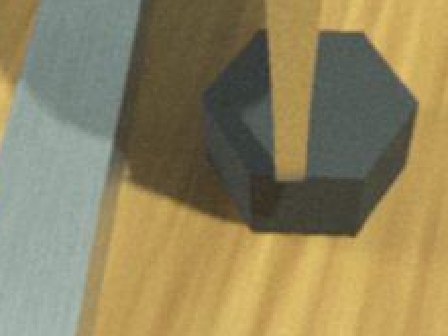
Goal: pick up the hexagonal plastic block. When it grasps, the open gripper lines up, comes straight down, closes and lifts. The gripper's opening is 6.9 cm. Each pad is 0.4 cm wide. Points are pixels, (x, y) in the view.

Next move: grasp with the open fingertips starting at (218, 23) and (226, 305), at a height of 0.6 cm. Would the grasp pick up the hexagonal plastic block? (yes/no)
no
